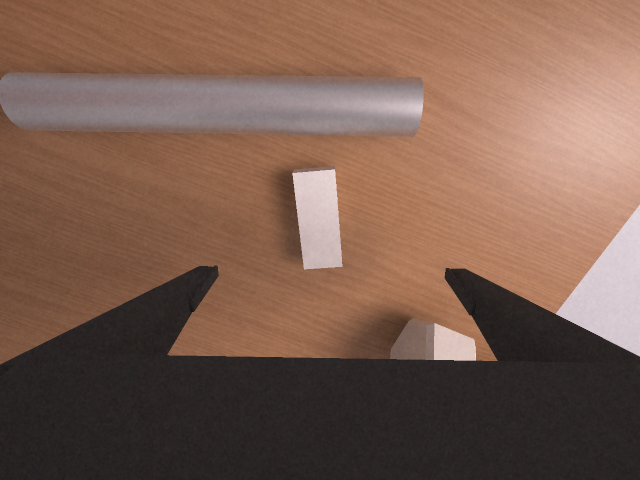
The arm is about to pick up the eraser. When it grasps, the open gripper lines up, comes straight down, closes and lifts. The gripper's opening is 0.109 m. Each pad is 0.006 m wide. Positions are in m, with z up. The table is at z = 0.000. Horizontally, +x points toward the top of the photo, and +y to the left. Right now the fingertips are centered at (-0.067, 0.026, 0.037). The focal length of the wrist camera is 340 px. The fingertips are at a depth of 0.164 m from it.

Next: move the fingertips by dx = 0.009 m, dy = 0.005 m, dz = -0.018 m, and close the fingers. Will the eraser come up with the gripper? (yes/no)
no

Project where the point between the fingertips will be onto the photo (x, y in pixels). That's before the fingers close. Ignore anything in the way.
(320, 241)

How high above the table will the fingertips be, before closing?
0.019 m
